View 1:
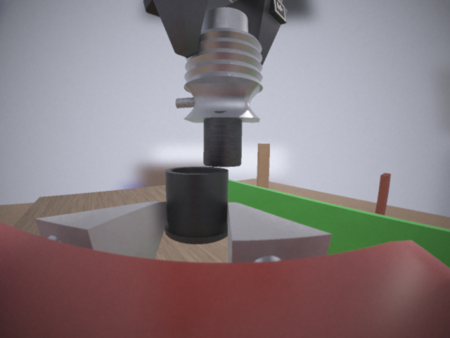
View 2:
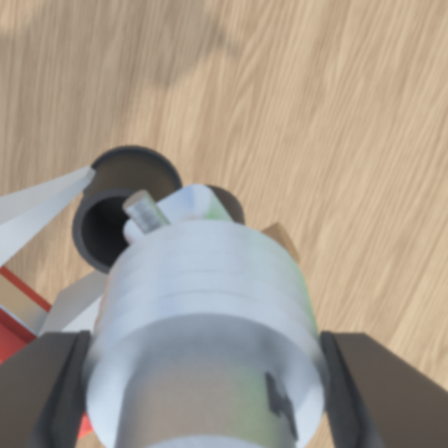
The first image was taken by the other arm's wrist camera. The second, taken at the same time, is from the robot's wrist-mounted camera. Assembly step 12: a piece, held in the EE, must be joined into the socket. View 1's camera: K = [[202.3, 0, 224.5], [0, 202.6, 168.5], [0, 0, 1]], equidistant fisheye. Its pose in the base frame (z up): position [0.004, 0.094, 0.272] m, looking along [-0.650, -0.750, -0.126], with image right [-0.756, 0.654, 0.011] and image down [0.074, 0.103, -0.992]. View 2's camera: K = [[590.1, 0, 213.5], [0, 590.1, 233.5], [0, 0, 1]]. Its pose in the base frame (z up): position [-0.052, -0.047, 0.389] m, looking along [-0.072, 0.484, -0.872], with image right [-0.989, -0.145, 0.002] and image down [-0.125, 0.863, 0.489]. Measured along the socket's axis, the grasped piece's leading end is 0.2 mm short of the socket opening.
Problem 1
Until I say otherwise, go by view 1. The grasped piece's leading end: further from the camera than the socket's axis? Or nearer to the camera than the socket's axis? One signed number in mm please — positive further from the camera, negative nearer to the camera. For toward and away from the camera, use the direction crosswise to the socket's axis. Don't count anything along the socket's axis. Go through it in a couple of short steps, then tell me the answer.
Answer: View 1: tip at (222, 165), socket at (196, 169)
View 2: tip at (206, 218), socket at (122, 235)
Let g be the gap along the axis, d the offset away from view 1's camera, and s the offset to the right in view 1
s ≈ 11.3 mm
In view 1 it looks 2.2 mm out along the axis: 0.99 g + 0.12 d - 0.01 s = 2.2
In view 2 it looks -8.9 mm out along the axis: 0.5 g - 0.76 d + 0.41 s = -8.9
Solving: g = 0.2 mm, d = 17.9 mm
So: +17.9
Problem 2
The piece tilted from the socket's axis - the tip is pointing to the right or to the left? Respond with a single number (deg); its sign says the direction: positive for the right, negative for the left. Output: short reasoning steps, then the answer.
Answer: Tip at (222, 165)
50 mm back along its center line: (223, 66)
If it were straight, that would be at (223, 66)
The difference has a component of 0.0 px to the left
At about 1.99 px/mm, that's 0.0 / 1.99 = 0.0 mm
Its tail end leans asin(0.0 / 50) = 0° that way
So: 0
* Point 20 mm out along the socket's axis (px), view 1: (197, 119)
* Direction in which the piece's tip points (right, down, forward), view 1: [-0.01, 0.99, 0.12]
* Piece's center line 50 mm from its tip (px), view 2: (205, 354)
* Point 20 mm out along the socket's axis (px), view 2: (111, 279)
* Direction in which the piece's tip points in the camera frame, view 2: [-0.01, -0.48, 0.87]
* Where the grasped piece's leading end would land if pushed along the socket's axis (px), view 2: (206, 217)
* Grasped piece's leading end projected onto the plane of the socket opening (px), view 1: (222, 165)
